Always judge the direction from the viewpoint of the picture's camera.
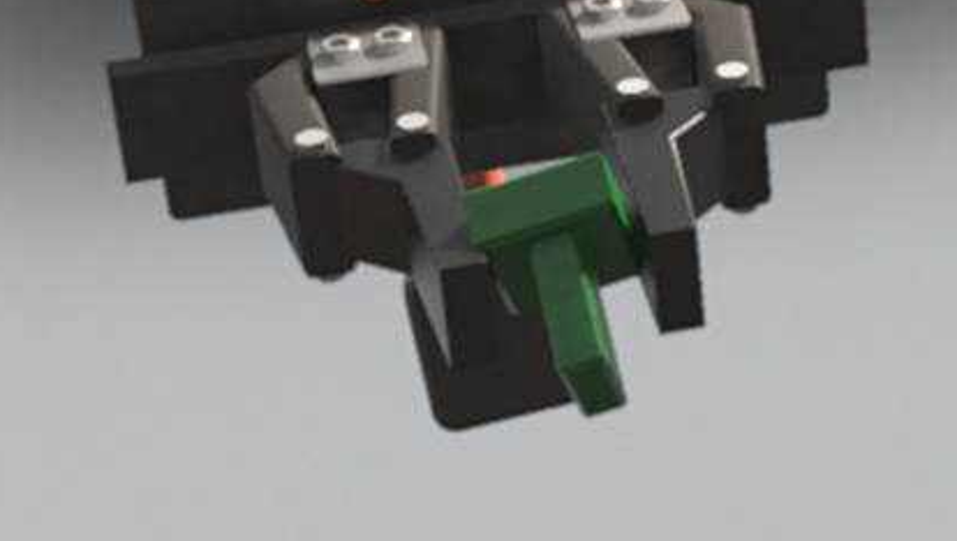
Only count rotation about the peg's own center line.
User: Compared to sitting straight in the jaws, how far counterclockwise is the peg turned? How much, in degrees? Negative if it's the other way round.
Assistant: 14
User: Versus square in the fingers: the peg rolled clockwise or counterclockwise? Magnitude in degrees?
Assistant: 14° counterclockwise
